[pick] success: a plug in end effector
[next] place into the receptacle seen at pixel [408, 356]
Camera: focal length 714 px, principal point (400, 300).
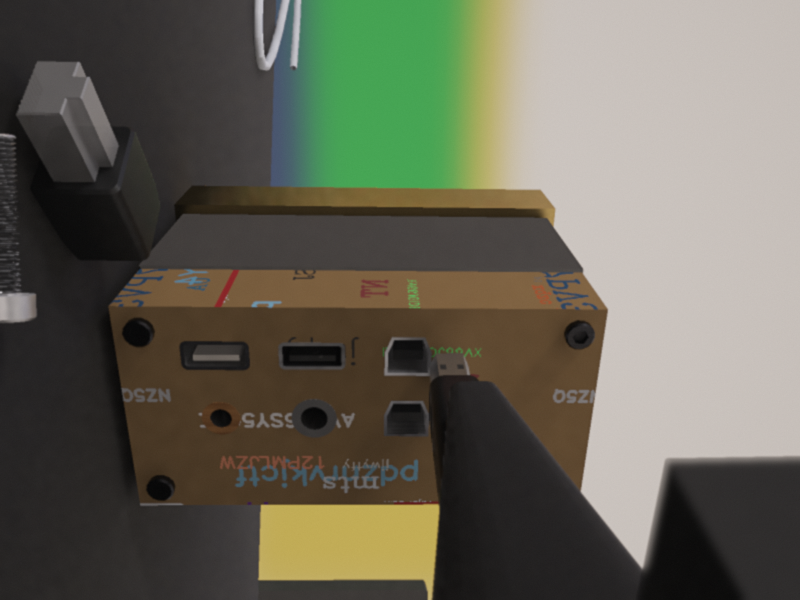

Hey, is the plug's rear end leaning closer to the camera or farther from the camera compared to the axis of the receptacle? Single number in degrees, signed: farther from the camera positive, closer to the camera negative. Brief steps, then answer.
Tip at (448, 367)
10 mm back along its center line: (453, 394)
If it were straight, that would be at (453, 392)
The difference has a component of 1.7 px farther from the camera
At about 4.33 px/mm, that's 1.7 / 4.33 = 0.4 mm
Its rear end leans asin(0.4 / 10) = 2° that way, so its tip points closer to the camera
Answer: 2
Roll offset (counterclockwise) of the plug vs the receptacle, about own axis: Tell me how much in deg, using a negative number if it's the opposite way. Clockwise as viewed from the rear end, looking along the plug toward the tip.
1
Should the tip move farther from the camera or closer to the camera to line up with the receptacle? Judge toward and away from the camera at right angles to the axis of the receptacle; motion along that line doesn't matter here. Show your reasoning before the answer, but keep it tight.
Tip at (448, 367), receptacle at (408, 356)
Gap along the axis ≈ 0.3 mm
Pushed straight in, it lands at (448, 366)
Its miss has a component of 15.2 px farther from the camera
Scale that way ≈ 4.17 px/mm
Offset = 15.2 / 4.17 = 3.6 mm
Answer: closer
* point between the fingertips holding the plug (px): (469, 447)
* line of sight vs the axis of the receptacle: 28°
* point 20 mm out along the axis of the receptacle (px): (412, 408)
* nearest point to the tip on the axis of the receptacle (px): (408, 357)
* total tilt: 2°
